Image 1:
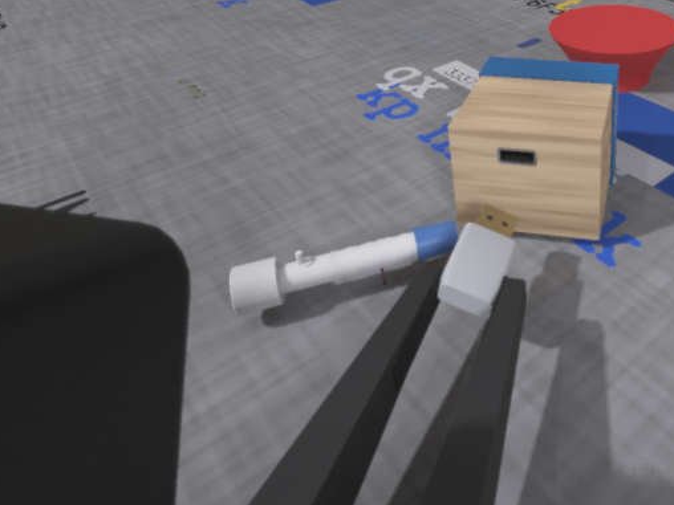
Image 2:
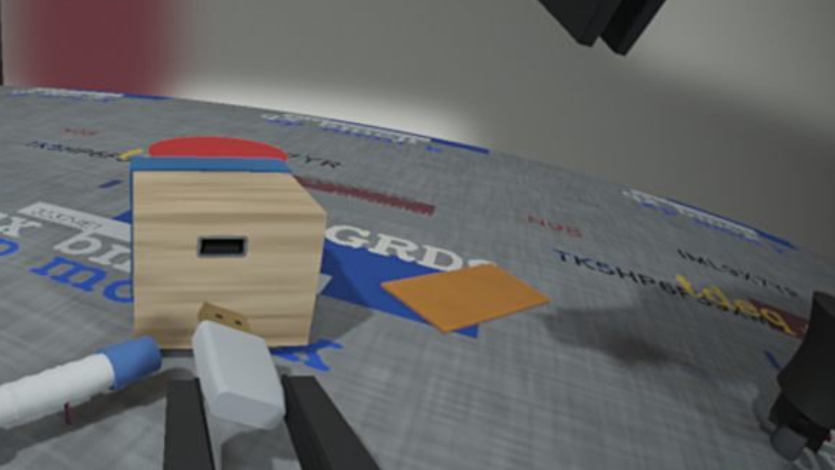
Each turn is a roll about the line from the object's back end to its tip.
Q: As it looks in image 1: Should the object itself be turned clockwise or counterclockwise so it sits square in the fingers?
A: Counterclockwise
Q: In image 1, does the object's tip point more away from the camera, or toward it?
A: Away
